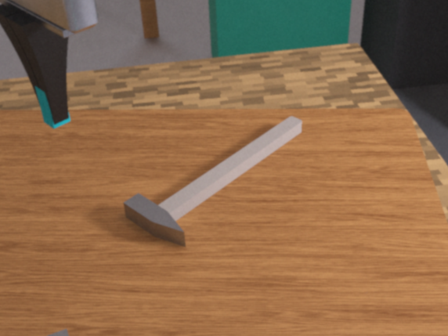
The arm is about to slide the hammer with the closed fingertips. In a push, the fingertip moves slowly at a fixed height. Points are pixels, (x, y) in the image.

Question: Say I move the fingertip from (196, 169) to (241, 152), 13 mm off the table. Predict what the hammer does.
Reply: It slides along with almost no turn.
